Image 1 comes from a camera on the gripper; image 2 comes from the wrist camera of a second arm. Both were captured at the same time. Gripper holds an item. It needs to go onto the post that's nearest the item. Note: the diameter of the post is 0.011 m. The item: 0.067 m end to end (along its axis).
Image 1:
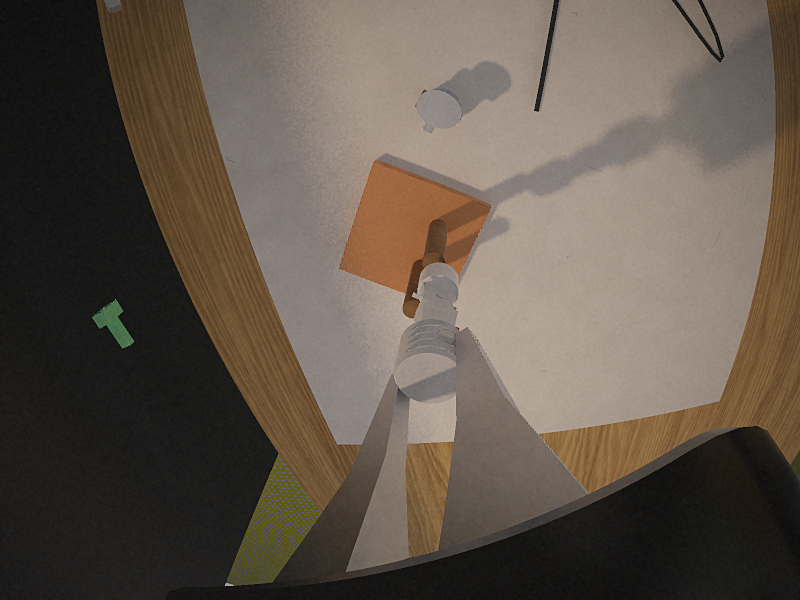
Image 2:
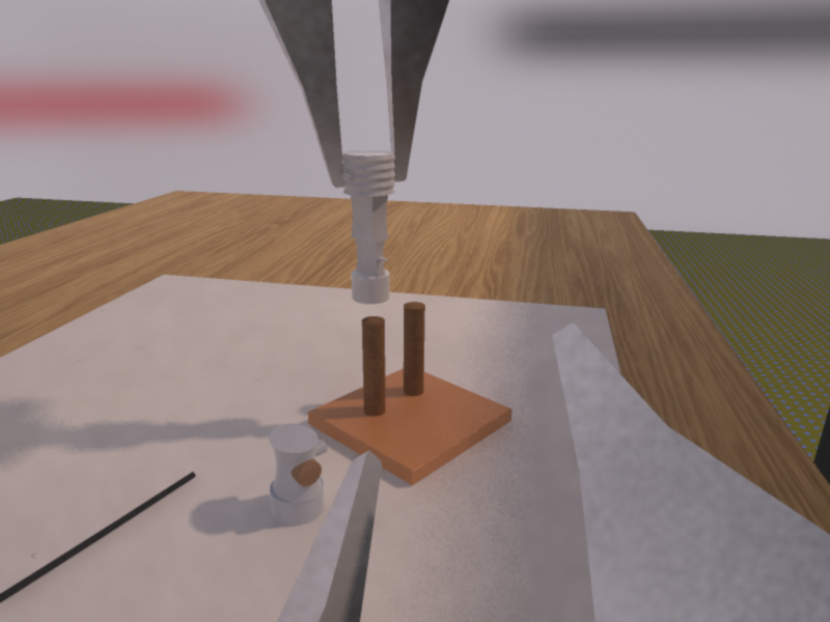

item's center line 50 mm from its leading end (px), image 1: (432, 346)
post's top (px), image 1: (433, 263)
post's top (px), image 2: (373, 320)
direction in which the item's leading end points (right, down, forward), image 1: [0.12, -0.50, 0.86]
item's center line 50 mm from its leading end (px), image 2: (369, 192)
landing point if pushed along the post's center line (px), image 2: (371, 316)
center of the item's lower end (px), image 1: (439, 279)
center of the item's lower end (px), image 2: (370, 298)
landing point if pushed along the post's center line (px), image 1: (439, 270)
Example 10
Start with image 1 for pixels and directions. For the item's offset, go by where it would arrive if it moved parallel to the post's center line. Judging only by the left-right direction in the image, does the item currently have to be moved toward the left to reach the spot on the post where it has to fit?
Yes
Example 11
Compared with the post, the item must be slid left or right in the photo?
Left
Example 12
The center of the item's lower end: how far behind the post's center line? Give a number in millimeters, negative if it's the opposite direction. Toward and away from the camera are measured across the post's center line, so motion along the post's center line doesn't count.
3.5
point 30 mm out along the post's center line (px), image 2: (372, 259)
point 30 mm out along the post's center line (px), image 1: (429, 294)
